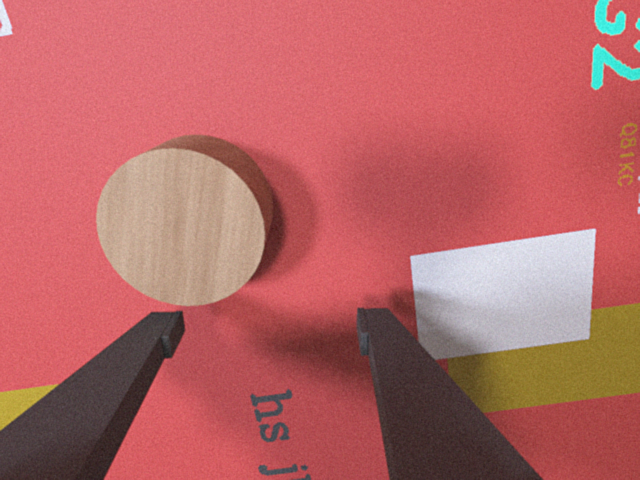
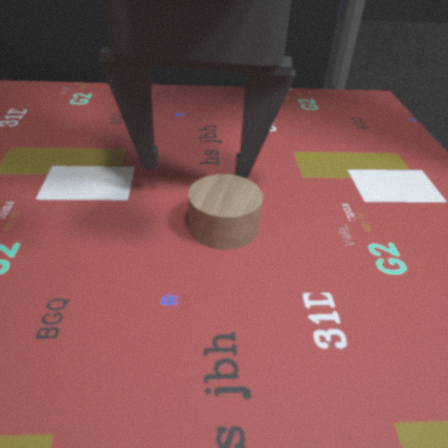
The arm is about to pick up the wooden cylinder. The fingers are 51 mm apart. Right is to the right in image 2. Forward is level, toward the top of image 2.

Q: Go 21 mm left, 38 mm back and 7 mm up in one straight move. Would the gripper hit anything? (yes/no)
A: yes
